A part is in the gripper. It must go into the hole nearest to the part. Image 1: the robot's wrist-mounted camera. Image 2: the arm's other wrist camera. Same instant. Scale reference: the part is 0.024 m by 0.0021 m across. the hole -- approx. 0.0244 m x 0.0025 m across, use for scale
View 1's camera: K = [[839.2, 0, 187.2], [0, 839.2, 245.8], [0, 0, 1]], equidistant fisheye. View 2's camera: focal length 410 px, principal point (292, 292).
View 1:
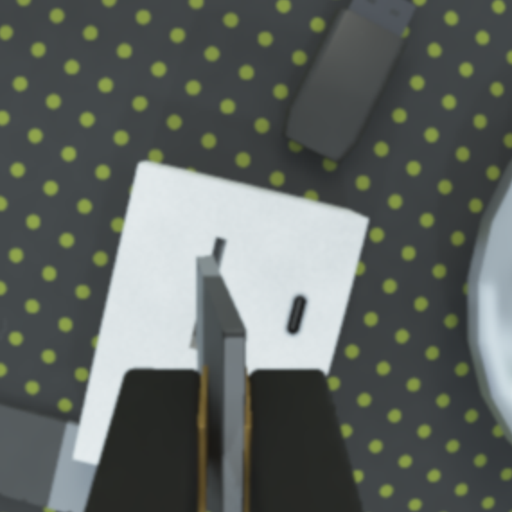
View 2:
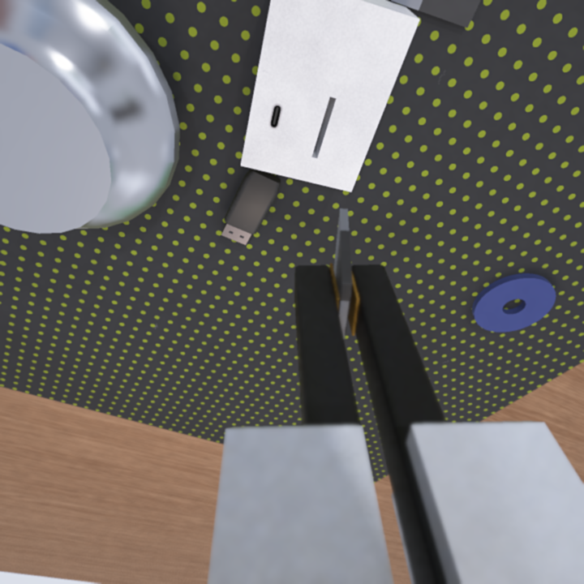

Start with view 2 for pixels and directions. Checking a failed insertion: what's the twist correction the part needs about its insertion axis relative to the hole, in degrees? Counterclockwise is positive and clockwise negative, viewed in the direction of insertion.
-13.8°
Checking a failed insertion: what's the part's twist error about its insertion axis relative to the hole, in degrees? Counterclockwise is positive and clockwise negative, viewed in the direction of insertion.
13.8°
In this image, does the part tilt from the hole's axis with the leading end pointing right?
Yes
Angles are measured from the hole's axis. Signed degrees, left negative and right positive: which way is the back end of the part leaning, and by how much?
-3.4°
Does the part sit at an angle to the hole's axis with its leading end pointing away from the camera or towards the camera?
Away
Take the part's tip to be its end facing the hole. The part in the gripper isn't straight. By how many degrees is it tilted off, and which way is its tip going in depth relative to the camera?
4.8°, tip away from the camera
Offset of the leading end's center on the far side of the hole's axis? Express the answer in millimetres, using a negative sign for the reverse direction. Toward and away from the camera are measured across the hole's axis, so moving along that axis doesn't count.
5.7
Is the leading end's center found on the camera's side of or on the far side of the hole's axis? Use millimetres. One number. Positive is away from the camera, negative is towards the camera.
5.7
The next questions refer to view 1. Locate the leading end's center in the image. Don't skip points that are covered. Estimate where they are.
(204, 348)
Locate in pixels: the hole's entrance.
(207, 294)
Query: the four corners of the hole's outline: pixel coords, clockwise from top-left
(215, 236), (227, 239), (200, 350), (188, 348)
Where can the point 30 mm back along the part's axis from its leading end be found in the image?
(231, 447)
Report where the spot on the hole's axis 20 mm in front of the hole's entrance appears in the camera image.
(209, 313)
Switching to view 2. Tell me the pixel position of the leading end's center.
(339, 247)
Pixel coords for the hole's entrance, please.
(323, 129)
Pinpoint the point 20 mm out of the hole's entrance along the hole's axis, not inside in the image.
(326, 151)
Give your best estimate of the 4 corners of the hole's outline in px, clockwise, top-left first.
(329, 96), (336, 98), (317, 158), (311, 157)
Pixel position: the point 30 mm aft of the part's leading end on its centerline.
(341, 320)
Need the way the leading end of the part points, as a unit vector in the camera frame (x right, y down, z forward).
[0.08, -0.63, 0.78]
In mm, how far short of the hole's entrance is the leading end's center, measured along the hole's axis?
69.6 mm
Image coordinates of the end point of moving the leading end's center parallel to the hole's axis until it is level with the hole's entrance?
(325, 143)
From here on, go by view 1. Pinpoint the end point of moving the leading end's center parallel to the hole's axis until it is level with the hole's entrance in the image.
(201, 267)
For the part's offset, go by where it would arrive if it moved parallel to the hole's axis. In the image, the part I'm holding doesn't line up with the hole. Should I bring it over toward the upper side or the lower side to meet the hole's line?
lower
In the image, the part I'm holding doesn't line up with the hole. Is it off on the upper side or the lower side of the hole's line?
upper
